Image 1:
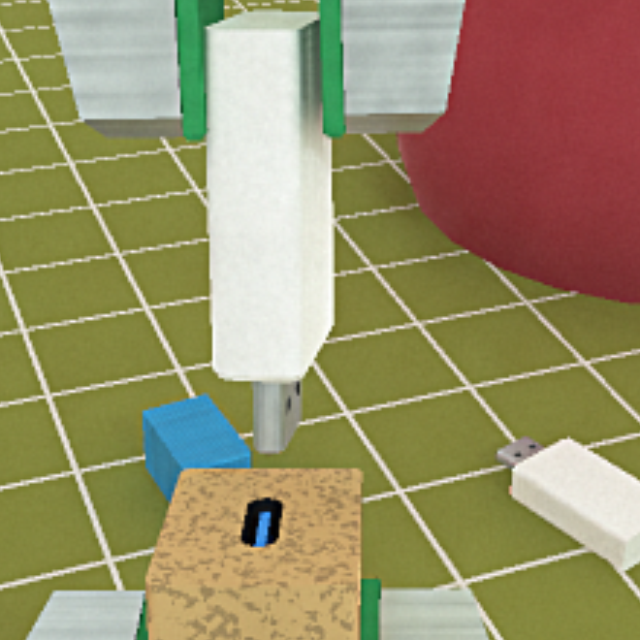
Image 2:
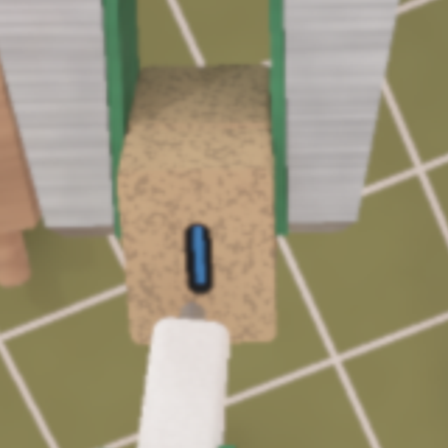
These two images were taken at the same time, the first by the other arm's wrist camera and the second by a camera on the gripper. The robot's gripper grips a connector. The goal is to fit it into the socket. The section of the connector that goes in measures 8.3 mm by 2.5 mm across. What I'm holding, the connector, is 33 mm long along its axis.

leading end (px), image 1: x=278, y=435
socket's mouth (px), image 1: x=262, y=521
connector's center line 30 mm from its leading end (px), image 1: x=270, y=54
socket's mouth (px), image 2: x=198, y=259
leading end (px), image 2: x=190, y=335
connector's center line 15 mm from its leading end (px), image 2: x=180, y=437
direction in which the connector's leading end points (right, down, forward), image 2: [-0.02, -0.49, 0.87]
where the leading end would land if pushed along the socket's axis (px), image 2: x=193, y=308
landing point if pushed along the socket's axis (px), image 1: x=279, y=489

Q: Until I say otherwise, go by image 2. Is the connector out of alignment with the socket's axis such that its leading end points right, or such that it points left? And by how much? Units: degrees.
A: 0°

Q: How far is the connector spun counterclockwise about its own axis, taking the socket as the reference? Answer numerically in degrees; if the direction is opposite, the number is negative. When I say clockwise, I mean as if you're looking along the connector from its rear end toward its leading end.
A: -8

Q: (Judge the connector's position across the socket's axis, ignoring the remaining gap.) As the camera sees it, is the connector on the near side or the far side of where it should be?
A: the far side

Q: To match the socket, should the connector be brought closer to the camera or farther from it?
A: Closer

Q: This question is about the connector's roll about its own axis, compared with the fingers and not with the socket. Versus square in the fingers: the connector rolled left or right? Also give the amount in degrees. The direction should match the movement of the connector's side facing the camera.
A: right, 8°
